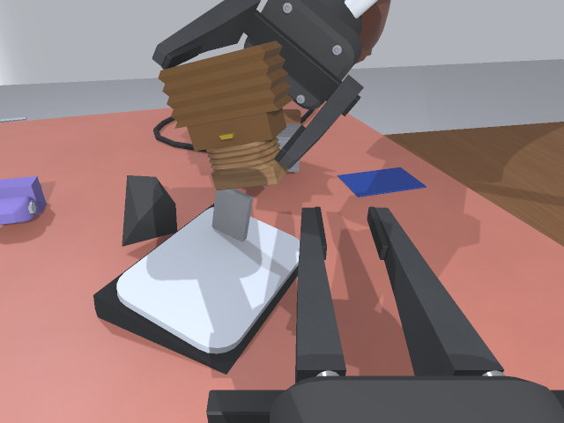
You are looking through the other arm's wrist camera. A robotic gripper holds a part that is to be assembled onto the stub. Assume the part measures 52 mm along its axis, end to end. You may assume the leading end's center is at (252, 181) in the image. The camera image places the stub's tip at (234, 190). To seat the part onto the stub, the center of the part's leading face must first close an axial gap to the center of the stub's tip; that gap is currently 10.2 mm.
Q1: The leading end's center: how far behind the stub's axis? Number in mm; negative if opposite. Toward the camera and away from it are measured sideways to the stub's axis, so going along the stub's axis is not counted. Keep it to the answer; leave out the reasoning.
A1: -6.3
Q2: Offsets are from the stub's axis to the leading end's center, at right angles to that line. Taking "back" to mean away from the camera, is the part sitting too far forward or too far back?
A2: too far forward
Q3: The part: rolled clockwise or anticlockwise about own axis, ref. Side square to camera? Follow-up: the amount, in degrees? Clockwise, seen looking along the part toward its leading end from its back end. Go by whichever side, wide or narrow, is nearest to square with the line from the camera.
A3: Clockwise, 28°
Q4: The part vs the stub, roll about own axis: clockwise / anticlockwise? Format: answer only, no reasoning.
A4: Anticlockwise
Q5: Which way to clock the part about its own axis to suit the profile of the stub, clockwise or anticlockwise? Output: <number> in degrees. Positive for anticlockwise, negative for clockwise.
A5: -7
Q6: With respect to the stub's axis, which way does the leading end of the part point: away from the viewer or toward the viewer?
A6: Toward
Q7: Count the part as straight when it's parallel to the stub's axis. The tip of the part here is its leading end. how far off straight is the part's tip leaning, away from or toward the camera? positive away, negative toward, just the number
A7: -12°
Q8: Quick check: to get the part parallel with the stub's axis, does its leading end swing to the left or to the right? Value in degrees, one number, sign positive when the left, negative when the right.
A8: 23
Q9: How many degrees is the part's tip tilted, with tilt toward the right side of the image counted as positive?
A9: 23°
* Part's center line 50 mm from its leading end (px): (219, 62)
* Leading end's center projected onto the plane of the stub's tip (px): (249, 200)
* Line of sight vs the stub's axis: 57°
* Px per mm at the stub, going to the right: 2.2
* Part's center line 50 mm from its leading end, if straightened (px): (271, 65)
